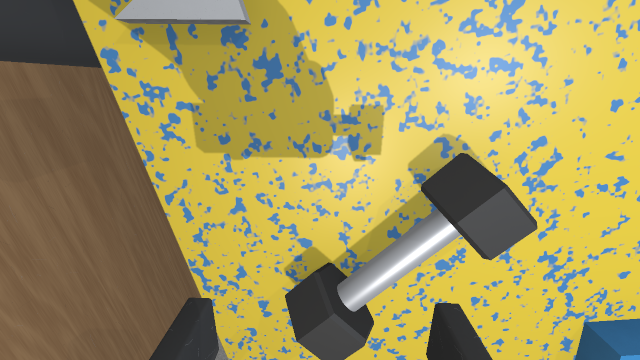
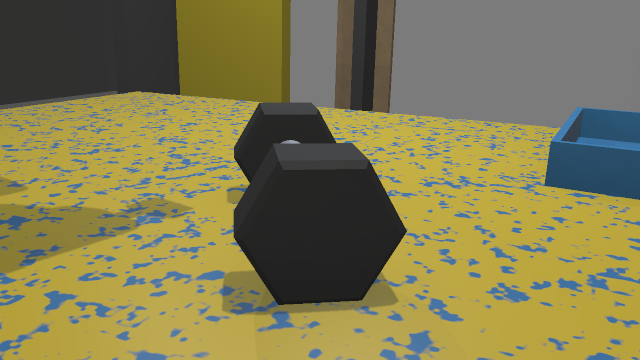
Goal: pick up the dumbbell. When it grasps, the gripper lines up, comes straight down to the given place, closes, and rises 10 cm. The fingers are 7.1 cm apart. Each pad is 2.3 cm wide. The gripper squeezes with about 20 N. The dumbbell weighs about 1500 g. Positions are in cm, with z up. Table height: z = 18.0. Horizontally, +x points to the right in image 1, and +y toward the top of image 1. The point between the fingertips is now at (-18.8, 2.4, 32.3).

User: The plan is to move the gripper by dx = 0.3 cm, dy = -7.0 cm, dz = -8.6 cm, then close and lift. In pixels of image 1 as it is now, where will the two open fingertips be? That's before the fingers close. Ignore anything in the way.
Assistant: (277, 302) and (378, 304)

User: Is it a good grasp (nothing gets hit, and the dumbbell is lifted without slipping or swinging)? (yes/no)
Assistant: no
